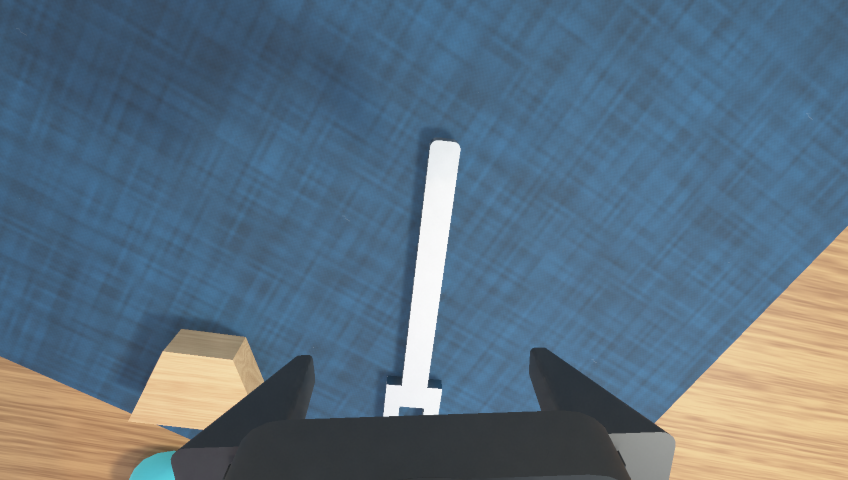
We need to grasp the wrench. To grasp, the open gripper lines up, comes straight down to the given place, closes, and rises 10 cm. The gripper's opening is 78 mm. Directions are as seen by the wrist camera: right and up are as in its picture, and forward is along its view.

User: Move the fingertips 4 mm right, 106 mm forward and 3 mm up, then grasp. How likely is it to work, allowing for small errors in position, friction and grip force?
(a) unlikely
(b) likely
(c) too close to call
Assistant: c

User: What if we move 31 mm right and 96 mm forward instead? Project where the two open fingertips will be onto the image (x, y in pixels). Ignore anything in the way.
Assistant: (408, 324) and (548, 320)

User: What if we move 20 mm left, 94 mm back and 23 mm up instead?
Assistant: (84, 373) and (530, 358)

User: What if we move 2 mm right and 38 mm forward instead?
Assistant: (337, 346) and (515, 340)

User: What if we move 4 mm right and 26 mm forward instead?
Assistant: (337, 352) and (526, 346)

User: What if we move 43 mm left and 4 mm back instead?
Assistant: (189, 371) and (410, 364)

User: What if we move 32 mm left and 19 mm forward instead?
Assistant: (244, 356) and (439, 349)

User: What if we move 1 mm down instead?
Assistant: (314, 372) and (529, 365)

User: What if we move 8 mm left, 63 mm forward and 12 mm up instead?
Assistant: (325, 311) and (484, 306)
